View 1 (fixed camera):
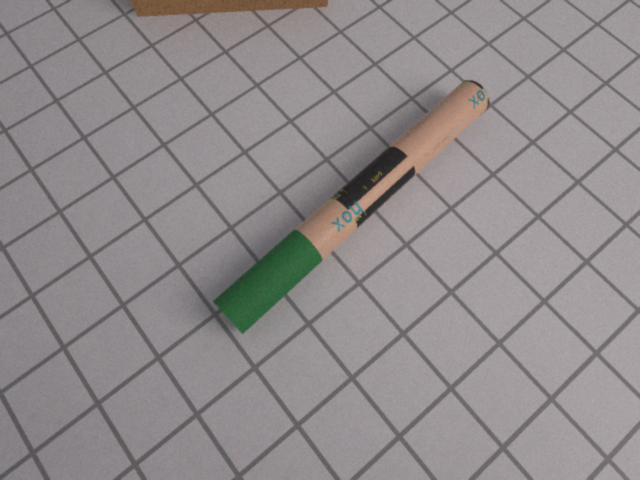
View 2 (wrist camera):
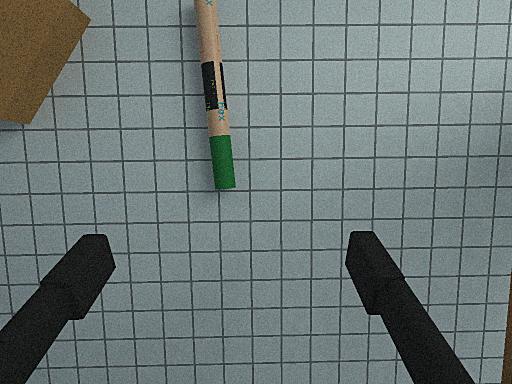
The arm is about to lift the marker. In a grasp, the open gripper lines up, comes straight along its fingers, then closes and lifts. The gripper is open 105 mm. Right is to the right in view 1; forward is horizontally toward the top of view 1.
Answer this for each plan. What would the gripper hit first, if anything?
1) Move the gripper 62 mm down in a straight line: Nothing
